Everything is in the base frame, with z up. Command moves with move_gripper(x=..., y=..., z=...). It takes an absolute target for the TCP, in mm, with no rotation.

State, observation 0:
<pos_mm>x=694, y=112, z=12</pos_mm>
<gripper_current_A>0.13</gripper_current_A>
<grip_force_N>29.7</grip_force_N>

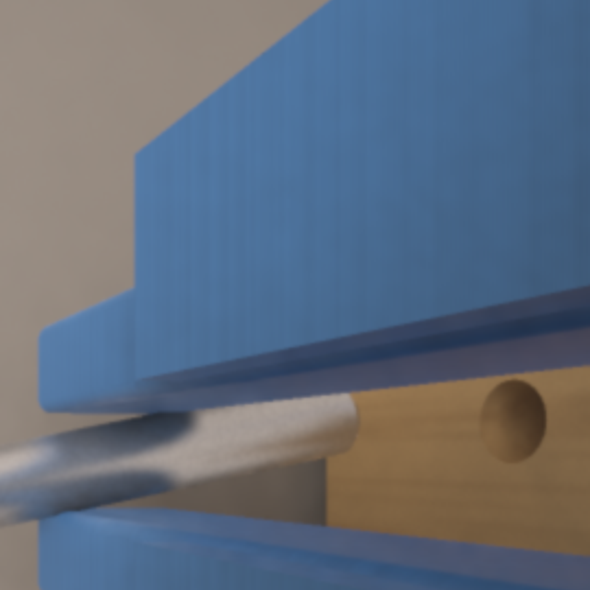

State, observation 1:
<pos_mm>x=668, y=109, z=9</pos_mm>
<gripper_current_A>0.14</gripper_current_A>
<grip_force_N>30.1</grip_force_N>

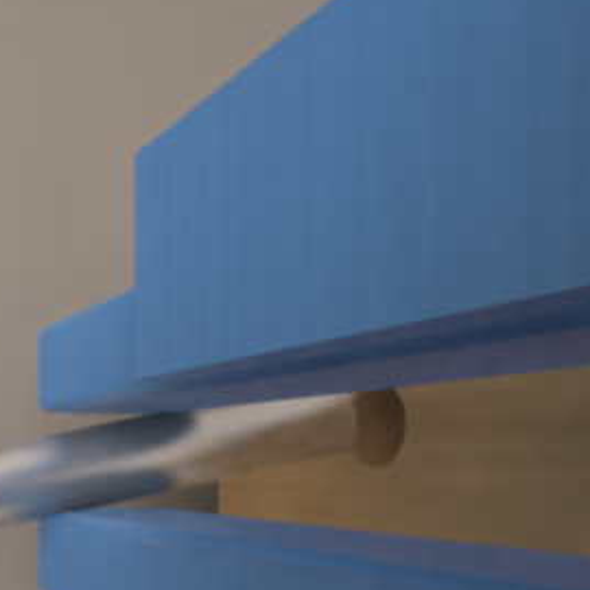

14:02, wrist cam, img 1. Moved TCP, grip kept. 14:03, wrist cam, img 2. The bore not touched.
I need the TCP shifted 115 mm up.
move_gripper(x=668, y=109, z=124)

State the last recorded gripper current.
0.14 A

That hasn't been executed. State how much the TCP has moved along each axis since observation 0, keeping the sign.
x=-26, y=-3, z=-3
